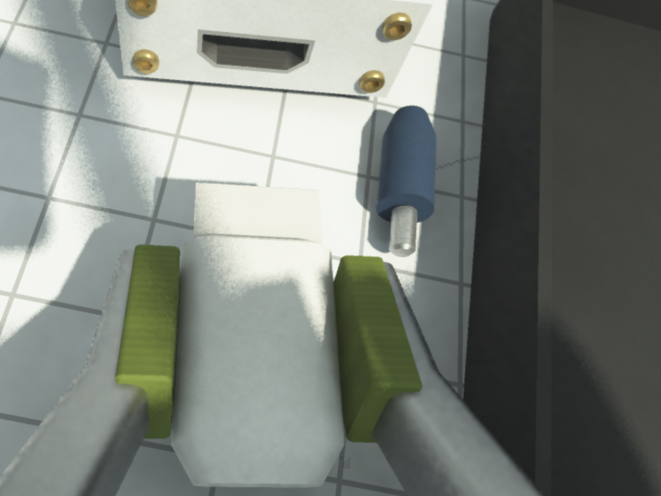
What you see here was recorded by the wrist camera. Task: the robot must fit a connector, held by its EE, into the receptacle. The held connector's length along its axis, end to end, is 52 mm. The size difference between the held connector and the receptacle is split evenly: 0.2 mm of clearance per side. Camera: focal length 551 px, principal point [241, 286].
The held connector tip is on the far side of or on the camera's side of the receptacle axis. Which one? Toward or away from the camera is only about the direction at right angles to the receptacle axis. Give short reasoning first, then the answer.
Leading end at [255, 196], receptacle at [254, 53]
Gap along the axis ≈ 38.8 mm
Pushed straight in, it lands at [254, 43]
Its miss has a component of 9.5 px towards the camera
Scale that way ≈ 3.58 px/mm
Offset = 9.5 / 3.58 = 2.7 mm
Answer: Camera's side
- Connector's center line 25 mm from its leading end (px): [256, 320]
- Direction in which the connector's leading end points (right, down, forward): [0.00, -0.92, 0.39]
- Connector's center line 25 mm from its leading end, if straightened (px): [256, 320]
